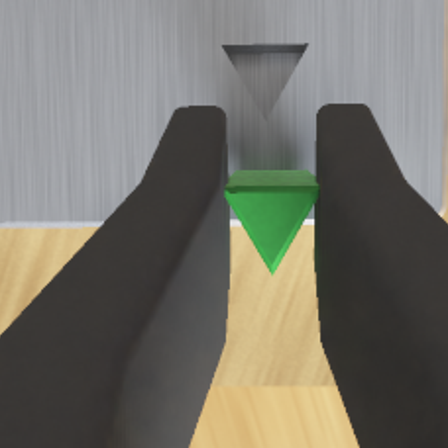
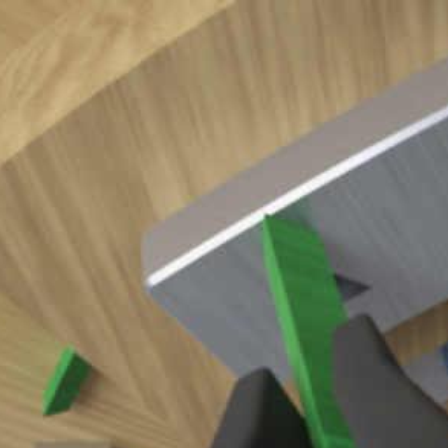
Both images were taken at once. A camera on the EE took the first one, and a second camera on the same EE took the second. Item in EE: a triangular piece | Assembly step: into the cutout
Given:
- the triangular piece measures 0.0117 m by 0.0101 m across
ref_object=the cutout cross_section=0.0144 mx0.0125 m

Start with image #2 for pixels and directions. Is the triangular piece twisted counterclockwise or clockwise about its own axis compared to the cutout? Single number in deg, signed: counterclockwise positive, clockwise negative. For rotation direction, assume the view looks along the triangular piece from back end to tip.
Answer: 0
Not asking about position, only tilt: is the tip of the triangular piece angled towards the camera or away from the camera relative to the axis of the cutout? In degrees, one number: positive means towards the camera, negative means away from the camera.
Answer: -1
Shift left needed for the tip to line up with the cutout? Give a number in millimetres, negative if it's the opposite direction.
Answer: -6.3
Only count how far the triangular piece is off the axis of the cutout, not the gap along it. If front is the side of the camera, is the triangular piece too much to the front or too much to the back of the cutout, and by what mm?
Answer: Too much to the front, 18.8 mm.
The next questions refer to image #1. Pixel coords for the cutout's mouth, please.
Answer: (265, 69)
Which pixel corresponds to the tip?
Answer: (271, 190)
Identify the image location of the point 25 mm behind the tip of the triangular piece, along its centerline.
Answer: (271, 200)
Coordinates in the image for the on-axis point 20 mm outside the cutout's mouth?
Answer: (265, 57)
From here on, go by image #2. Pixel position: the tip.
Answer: (281, 232)
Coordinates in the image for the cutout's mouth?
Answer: (333, 291)
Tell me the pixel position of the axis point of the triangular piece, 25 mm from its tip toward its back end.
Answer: (307, 321)
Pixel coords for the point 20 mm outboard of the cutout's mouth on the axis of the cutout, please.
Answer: (356, 361)
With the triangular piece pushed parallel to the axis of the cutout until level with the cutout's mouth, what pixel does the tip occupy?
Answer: (281, 232)
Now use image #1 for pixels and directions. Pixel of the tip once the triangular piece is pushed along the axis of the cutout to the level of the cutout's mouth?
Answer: (271, 190)
